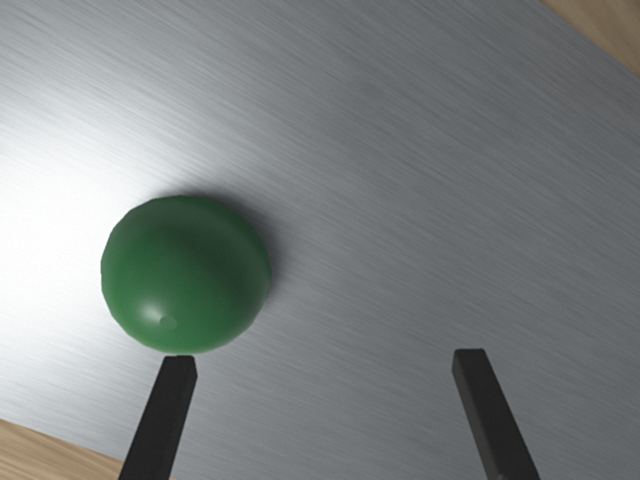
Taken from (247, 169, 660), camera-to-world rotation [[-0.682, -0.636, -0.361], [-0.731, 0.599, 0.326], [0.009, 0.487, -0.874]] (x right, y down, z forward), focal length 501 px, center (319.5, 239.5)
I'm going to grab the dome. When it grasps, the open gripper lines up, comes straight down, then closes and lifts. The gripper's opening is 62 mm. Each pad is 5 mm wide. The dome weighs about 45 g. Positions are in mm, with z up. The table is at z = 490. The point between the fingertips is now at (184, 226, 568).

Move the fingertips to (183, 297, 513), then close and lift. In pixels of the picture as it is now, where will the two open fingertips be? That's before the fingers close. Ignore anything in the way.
(108, 362) and (268, 358)

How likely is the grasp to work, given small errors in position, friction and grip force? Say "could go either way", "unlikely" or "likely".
unlikely
